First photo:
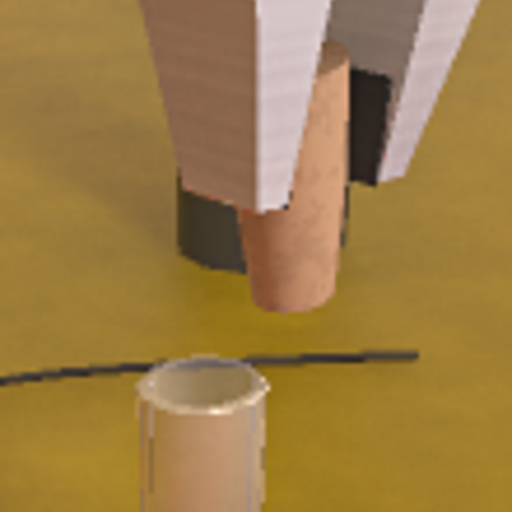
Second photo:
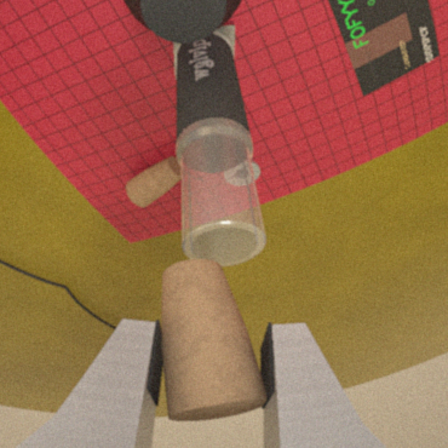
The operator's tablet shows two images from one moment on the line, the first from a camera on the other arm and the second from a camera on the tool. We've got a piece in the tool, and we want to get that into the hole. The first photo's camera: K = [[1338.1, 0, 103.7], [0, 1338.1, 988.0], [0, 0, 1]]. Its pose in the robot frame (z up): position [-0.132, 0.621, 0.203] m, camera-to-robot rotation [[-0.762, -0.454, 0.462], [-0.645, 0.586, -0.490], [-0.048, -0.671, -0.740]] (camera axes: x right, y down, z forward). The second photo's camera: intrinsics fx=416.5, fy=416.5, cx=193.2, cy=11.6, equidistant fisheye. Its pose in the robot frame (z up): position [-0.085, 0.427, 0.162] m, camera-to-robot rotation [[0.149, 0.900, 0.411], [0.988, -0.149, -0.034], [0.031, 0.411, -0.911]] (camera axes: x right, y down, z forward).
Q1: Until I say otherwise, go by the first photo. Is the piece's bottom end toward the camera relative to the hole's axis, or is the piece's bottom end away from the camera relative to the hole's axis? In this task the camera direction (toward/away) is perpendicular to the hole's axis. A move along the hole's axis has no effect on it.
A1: Toward
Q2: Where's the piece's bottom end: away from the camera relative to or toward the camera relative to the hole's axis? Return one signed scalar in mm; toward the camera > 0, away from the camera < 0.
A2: 2
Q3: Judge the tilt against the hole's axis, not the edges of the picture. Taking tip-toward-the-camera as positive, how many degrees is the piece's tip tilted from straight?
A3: -4 degrees
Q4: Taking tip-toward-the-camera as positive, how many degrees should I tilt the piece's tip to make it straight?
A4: 4 degrees
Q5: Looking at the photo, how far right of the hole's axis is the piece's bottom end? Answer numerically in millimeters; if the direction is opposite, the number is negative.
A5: 16
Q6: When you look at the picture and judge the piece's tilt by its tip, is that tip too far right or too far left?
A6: The tip is too far right.
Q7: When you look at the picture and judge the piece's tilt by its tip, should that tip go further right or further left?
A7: The tip should go further left.
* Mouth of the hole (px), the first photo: (201, 383)
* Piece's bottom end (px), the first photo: (293, 293)
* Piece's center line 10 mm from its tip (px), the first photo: (291, 232)
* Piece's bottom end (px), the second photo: (192, 273)
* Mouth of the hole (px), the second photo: (224, 246)
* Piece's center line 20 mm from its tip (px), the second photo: (206, 349)
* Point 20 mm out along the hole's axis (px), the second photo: (230, 307)
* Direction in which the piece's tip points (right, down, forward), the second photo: [-0.15, -0.42, 0.90]
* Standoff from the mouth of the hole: 16 mm
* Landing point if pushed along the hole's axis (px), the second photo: (190, 221)
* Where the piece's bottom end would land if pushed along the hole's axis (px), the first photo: (288, 386)
